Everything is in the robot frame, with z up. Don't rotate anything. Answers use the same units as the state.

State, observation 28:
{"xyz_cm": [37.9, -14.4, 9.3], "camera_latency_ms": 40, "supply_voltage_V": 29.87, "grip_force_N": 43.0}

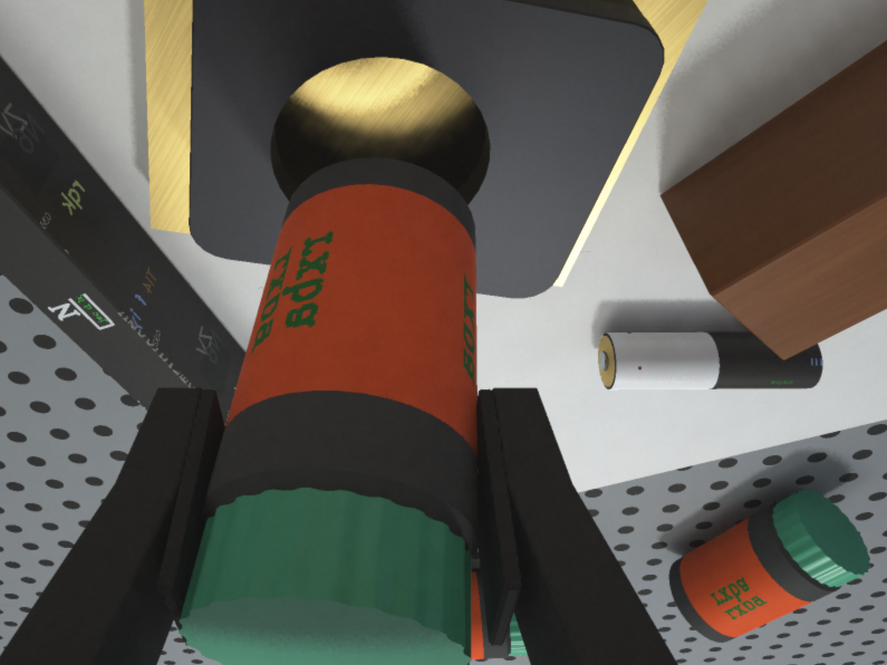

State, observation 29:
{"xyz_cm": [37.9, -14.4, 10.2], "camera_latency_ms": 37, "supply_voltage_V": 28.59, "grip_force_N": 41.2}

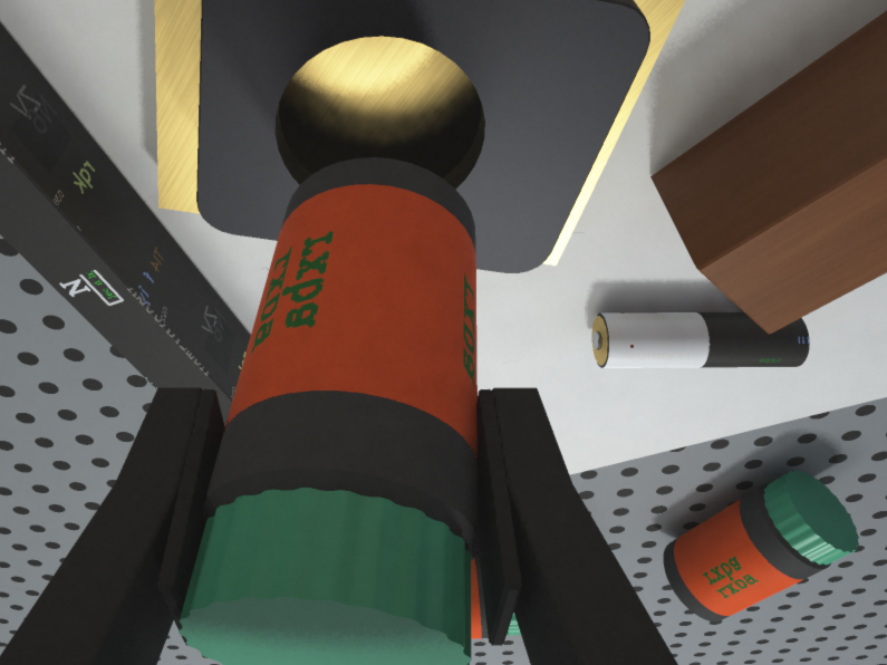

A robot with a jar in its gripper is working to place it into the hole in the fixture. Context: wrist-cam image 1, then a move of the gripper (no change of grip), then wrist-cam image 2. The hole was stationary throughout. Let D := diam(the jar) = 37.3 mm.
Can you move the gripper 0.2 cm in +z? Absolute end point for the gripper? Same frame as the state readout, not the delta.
[37.9, -14.4, 10.4]
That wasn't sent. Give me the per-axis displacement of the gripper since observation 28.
[0.0, 0.0, 0.9]
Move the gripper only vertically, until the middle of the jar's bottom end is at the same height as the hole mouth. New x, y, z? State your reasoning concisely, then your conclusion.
Now at [37.9, -14.4, 10.2]
Move by [0.0, 0.0, -2.2]
x: 37.9 + 0.0 = 37.9
y: -14.4 + 0.0 = -14.4
z: 10.2 - 2.2 = 8.0
Final answer: [37.9, -14.4, 8.0]
